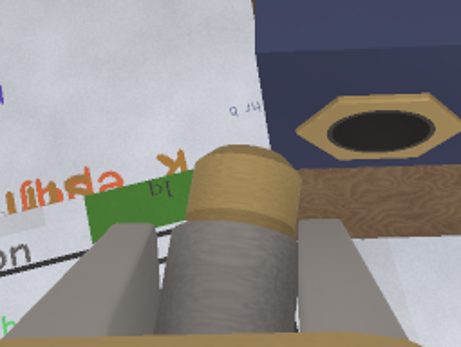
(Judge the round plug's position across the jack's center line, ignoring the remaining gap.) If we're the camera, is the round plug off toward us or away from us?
toward us

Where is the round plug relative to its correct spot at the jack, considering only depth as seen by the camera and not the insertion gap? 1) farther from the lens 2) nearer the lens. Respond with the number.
2

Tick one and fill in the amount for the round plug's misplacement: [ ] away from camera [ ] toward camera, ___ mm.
Toward camera, 15.8 mm

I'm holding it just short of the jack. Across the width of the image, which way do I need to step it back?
To the right.

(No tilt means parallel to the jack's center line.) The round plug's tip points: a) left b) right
b

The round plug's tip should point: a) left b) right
a

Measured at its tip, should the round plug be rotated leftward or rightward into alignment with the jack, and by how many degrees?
Leftward, 8°
